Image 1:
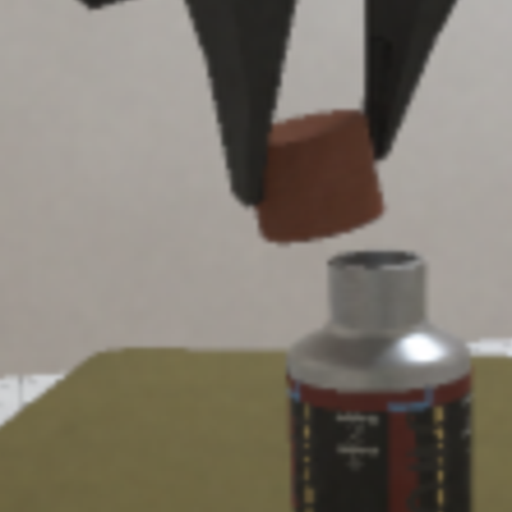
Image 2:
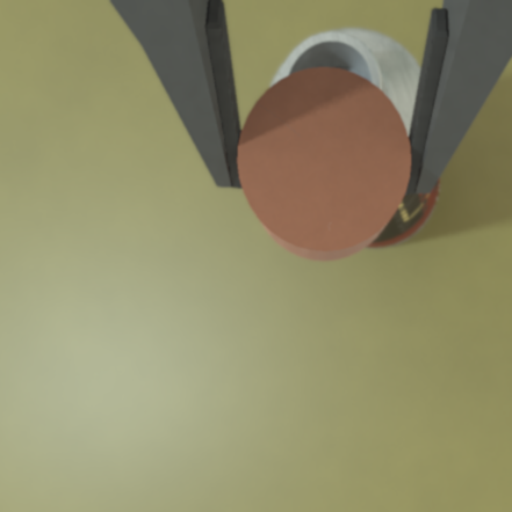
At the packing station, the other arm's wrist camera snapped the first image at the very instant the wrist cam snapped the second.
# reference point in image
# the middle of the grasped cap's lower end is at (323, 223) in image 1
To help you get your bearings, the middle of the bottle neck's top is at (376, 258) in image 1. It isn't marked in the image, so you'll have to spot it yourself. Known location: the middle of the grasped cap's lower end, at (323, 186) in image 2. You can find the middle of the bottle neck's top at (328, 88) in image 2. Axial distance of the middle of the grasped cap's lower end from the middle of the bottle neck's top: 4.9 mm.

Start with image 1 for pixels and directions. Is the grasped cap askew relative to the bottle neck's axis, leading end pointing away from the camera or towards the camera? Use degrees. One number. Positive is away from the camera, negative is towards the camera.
4
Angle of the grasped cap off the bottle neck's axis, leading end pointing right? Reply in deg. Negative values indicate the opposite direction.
11
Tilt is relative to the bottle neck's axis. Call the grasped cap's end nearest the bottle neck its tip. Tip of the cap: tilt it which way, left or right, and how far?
11° to the left
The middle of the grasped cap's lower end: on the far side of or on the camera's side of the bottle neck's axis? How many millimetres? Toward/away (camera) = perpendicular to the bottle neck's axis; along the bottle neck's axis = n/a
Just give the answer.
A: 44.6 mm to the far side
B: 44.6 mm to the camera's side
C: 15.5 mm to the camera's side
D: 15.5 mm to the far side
D
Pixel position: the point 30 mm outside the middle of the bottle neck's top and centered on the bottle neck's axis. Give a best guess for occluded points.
(373, 112)
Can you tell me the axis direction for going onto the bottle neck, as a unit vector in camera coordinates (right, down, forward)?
[0.02, 0.96, 0.29]
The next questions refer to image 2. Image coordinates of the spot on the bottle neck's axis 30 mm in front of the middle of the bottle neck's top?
(290, 11)
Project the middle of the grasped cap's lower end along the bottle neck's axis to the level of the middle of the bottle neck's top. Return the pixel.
(328, 192)
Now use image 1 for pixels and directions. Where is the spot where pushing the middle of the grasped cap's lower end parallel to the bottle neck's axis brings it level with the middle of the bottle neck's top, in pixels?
(324, 246)
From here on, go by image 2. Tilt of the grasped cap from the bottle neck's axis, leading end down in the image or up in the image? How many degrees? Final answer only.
up, 2 degrees
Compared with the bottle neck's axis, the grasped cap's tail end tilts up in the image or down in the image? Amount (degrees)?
down, 2 degrees
